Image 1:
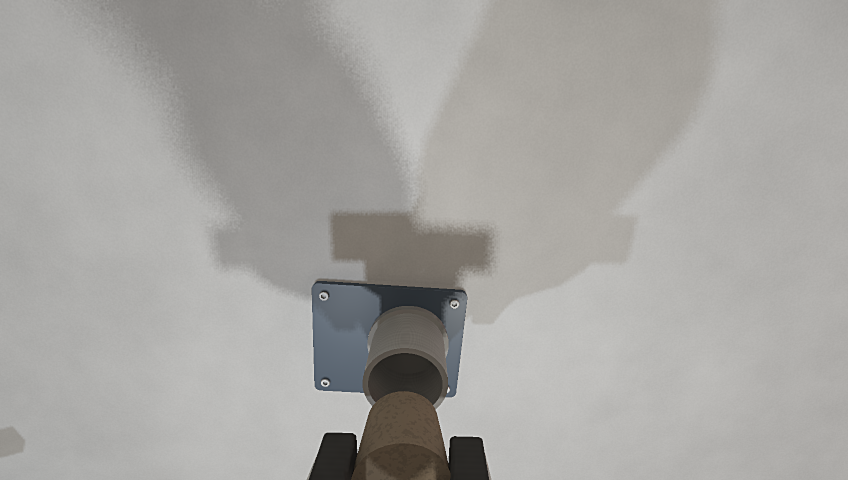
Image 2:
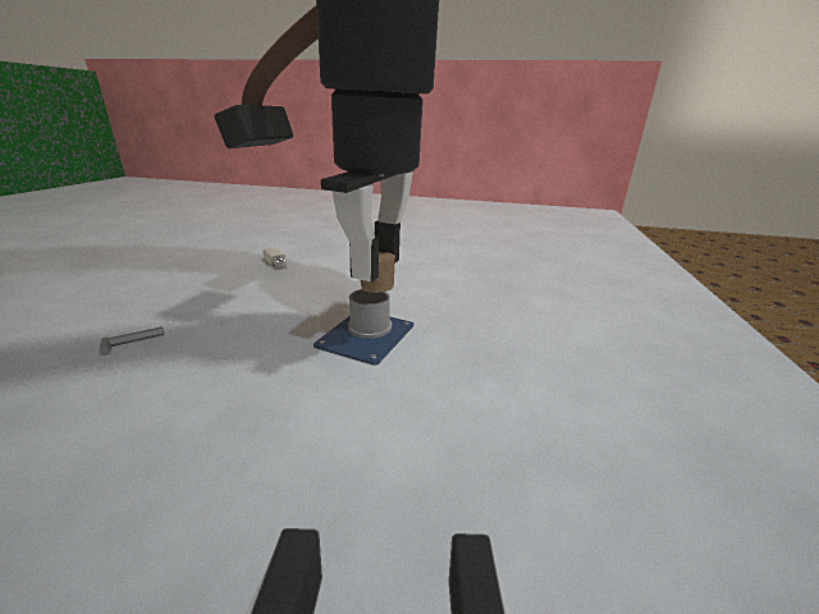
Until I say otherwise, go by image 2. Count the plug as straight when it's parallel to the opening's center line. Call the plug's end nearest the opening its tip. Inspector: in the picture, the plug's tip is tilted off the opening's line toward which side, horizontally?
Right

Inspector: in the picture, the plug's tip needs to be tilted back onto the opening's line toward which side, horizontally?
Left

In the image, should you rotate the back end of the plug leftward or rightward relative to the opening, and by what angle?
Rightward, 2°

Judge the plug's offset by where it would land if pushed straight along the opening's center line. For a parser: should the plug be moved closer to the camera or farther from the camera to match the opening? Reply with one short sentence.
It should be moved farther from the camera.

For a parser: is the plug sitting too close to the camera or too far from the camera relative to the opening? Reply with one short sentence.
It is too close to the camera.

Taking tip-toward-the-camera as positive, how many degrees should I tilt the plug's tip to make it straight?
-4 degrees

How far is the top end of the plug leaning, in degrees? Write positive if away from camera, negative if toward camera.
+4°

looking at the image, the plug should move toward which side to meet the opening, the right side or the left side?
the left side

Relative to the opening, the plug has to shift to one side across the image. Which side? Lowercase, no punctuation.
left
